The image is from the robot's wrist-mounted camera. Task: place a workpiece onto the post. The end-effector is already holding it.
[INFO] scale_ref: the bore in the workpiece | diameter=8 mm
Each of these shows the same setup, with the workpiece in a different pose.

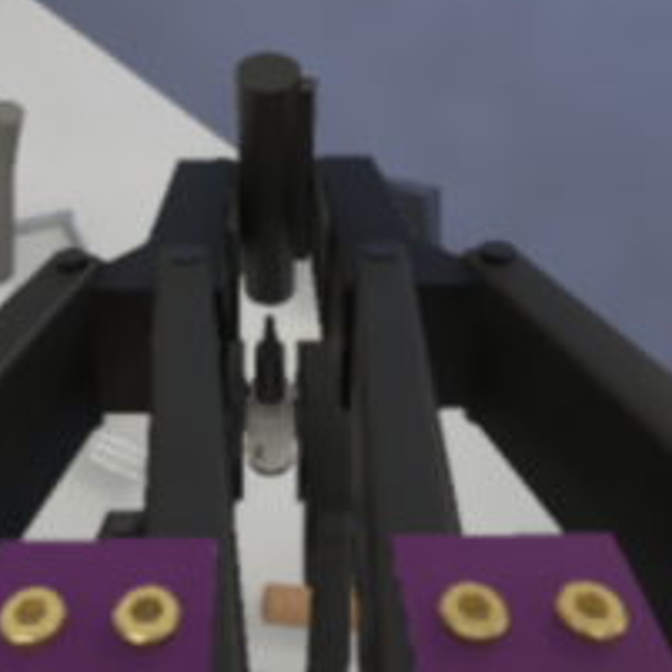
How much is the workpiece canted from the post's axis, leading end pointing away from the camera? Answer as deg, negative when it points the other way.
0.0
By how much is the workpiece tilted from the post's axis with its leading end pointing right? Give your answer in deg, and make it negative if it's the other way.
0.0
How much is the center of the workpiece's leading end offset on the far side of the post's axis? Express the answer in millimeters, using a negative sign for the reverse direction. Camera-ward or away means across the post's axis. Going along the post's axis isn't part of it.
0.0
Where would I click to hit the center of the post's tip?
[269, 318]
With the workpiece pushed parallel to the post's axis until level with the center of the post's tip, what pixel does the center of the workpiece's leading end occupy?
[269, 318]
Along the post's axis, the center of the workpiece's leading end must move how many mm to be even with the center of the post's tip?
9.6 mm

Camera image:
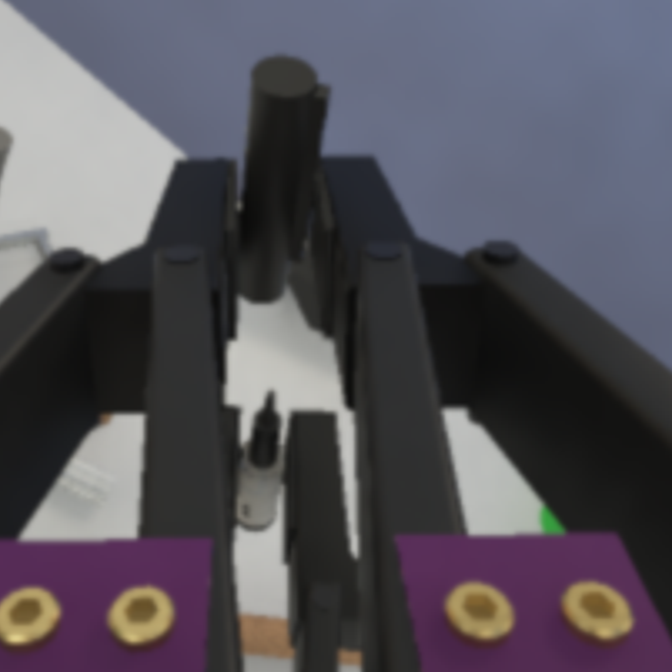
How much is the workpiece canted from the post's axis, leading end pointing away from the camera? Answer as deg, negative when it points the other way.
1.5
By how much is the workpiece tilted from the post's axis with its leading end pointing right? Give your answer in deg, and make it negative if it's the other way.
-0.2
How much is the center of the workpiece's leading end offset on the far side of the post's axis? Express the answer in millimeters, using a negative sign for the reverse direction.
4.6
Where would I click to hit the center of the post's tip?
[271, 394]
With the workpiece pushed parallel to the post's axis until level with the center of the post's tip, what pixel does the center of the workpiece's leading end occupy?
[250, 373]
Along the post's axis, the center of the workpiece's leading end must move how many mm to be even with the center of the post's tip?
29.7 mm
